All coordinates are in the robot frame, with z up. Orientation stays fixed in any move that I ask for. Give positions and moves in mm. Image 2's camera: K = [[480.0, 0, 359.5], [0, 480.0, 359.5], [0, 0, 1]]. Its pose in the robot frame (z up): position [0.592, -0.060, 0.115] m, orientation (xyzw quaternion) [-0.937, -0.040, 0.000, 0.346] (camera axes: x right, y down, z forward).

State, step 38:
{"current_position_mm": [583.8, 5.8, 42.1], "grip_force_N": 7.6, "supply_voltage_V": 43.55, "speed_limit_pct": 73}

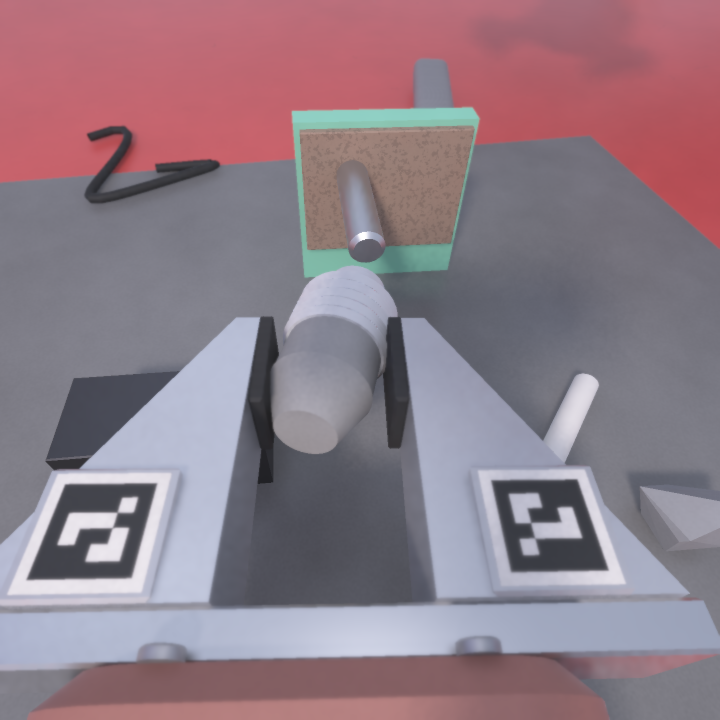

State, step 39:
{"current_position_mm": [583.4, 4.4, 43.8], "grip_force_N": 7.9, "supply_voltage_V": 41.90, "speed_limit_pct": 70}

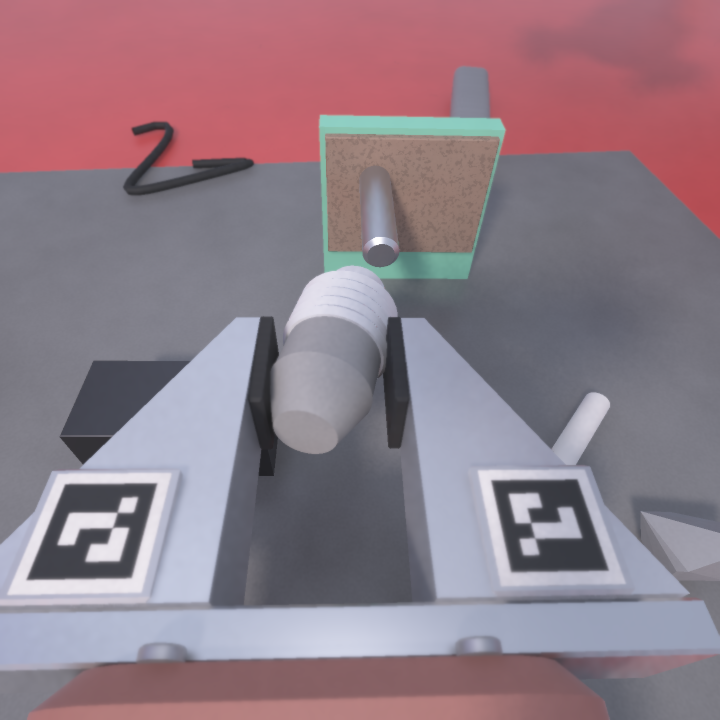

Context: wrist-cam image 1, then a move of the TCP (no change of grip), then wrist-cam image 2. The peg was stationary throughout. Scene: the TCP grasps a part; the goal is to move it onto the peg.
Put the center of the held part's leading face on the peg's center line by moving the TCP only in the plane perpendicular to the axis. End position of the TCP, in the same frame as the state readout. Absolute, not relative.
[589.8, 5.0, 44.1]
